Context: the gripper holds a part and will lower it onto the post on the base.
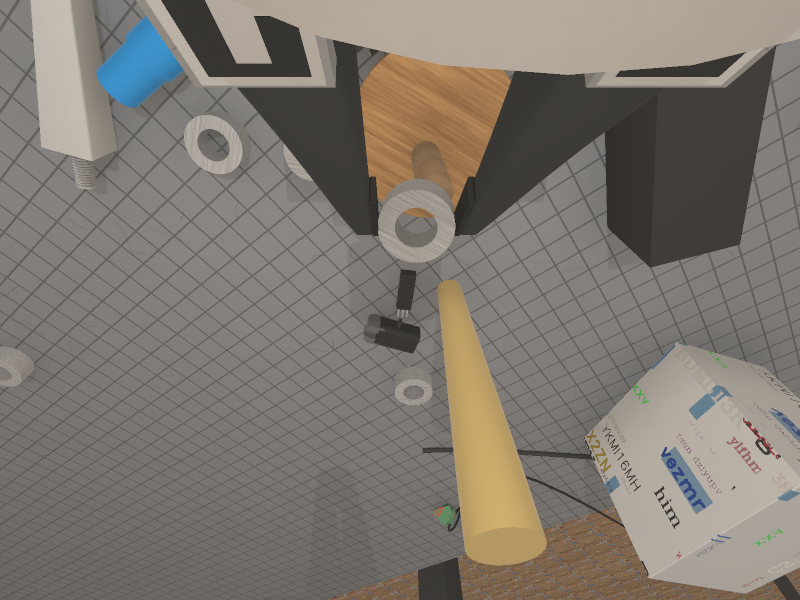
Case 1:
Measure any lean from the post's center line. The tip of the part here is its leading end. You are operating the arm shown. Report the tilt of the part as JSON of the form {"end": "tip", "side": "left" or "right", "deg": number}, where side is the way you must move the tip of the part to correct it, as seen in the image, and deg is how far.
{"end": "tip", "side": "left", "deg": 5}
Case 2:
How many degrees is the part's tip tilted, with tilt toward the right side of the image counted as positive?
5°
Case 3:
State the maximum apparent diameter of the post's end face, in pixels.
38
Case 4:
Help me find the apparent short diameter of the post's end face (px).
35
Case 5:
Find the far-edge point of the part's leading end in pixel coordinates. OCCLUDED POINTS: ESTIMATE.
(424, 247)
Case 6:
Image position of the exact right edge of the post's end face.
(453, 188)
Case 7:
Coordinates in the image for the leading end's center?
(417, 214)
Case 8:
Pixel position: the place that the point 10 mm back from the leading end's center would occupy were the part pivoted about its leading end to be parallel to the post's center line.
(418, 226)
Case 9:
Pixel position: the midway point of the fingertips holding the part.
(416, 225)
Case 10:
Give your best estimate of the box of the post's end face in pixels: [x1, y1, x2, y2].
[417, 174, 453, 209]
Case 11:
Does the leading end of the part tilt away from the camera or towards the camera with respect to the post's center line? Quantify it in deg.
2° away
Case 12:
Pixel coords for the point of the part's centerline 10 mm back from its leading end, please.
(416, 226)
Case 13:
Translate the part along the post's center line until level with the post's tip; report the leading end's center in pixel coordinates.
(417, 213)
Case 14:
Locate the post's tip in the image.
(435, 192)
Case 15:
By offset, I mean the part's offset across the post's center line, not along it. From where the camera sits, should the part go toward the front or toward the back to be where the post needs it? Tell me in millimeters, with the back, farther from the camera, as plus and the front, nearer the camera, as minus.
-6 mm
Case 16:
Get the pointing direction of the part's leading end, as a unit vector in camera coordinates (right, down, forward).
[0.09, -0.55, 0.83]
